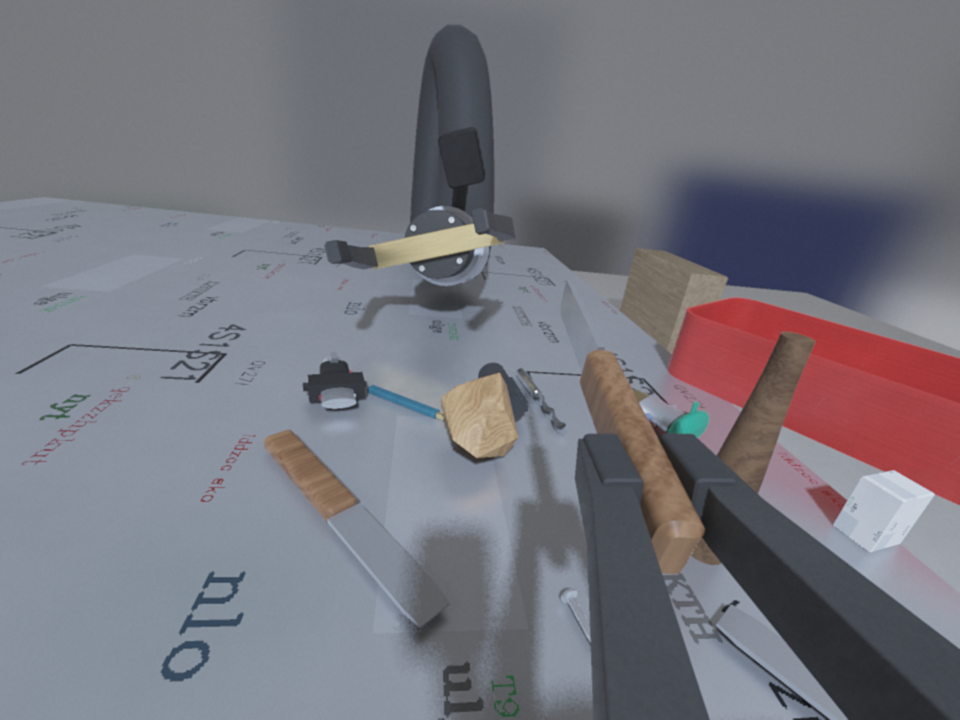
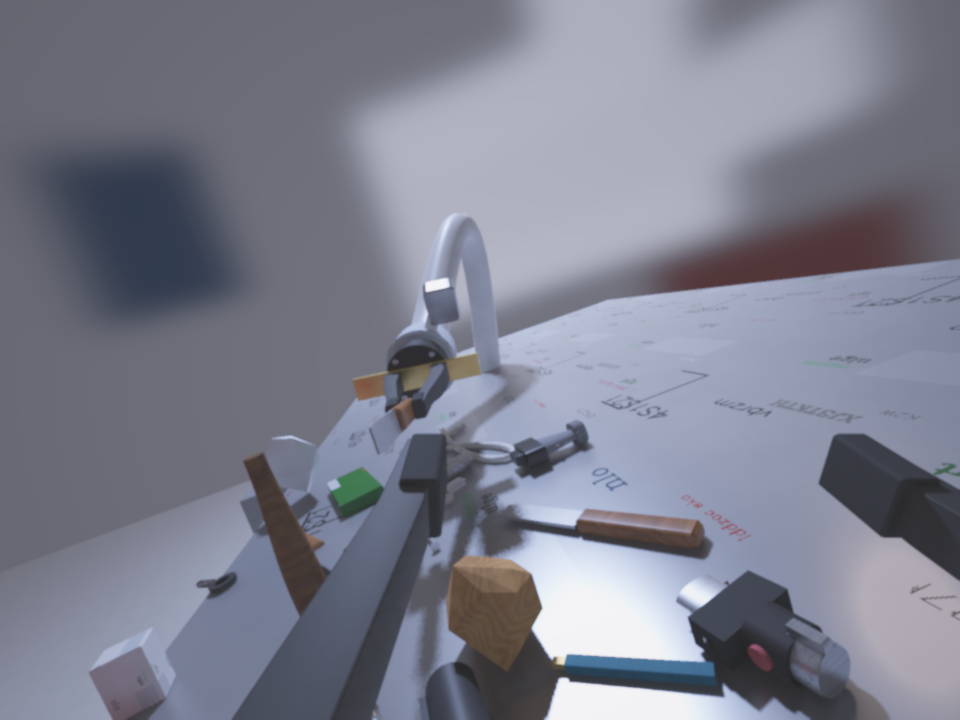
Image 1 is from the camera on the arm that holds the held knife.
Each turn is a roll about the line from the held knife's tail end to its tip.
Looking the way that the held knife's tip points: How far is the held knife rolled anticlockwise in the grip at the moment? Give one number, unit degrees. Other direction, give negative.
-7
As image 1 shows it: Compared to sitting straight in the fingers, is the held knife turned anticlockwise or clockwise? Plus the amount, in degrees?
7° clockwise
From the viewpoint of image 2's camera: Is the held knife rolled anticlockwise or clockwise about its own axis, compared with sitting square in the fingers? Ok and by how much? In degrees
7° anticlockwise
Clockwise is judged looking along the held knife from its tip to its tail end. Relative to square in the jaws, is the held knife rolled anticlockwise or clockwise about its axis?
Anticlockwise
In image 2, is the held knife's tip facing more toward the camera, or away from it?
Toward
